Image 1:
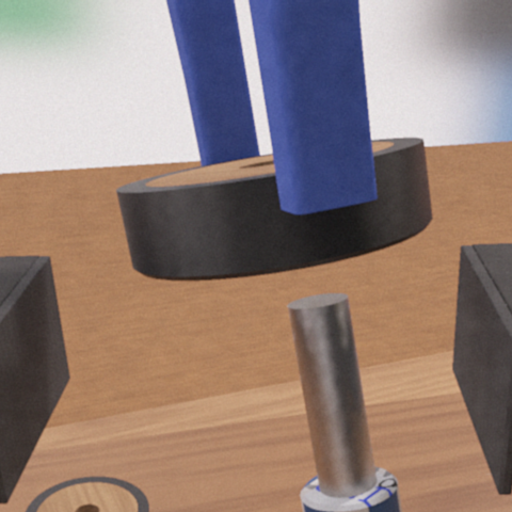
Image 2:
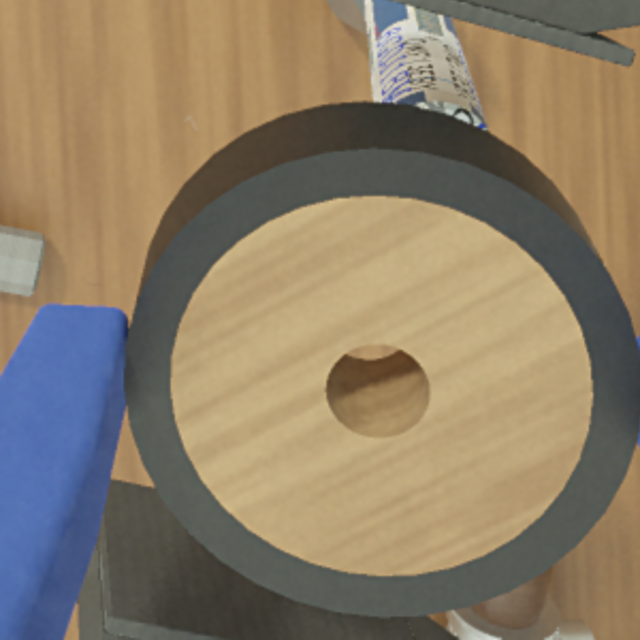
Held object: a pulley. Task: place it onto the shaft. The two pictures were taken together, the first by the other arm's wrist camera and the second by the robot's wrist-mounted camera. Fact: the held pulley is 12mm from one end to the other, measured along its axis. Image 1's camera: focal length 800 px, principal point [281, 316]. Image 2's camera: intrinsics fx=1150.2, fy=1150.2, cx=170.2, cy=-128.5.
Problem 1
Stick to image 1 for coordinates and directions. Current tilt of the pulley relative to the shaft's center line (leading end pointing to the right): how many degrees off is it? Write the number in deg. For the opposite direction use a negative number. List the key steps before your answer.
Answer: Leading end at [282, 242]
10 mm back along its center line: [270, 174]
If it were straight, that would be at [270, 174]
The difference has a component of 0.7 px to the right
At about 6.96 px/mm, that's 0.7 / 6.96 = 0.1 mm
Its tail end leans asin(0.1 / 10) = 1° that way, so its leading end points to the left
Final answer: -1
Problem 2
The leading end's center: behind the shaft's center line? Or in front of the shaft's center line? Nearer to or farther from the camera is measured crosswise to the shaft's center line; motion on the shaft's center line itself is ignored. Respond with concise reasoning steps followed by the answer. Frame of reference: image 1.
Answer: Image 1: leading end at [282, 242], shaft at [317, 300]
Image 2: leading end at [368, 316], shaft at [459, 269]
Let g be the gap along the axis, d the offset away from image 1's camera, and s the offset to the right in image 1
s ≈ -3.6 mm
In image 1 it looks 9.3 mm out along the axis: 0.98 g + 0.2 d = 9.3
In image 2 it looks -9.3 mm across the axis (right is positive): -0.89 d + 0.46 s = -9.3
Solving: g = 7.7 mm, d = 8.6 mm
Final answer: Behind
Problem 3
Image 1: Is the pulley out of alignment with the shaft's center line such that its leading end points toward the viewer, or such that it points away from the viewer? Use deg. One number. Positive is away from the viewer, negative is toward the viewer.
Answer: +3
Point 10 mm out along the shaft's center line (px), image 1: [305, 229]
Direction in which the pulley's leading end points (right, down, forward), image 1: [0.16, 0.95, 0.26]
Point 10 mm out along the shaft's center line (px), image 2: [470, 324]
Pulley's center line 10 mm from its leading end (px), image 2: [376, 379]
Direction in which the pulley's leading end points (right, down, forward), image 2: [0.10, -0.17, 0.98]
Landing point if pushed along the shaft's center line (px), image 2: [366, 275]
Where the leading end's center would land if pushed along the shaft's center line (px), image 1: [290, 293]
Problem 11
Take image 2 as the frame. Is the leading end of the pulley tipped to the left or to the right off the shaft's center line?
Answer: Left
